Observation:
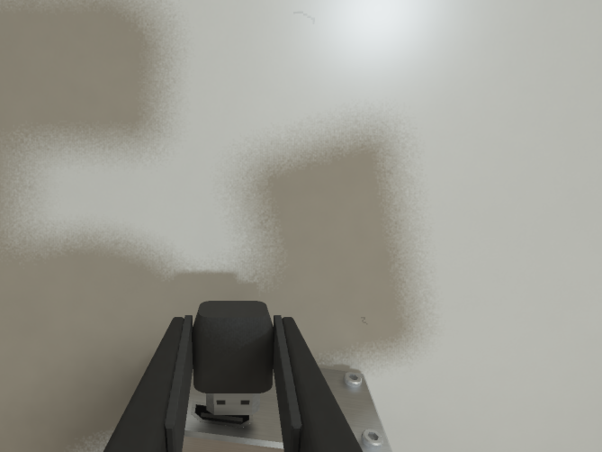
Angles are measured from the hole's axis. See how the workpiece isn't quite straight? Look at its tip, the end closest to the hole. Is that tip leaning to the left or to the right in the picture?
Right
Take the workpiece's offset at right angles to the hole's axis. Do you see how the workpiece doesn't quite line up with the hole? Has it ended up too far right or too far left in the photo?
It's ended up too far right.
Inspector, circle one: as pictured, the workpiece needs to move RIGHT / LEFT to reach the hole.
Left
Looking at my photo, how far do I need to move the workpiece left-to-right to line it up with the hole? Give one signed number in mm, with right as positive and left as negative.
-2.6 mm
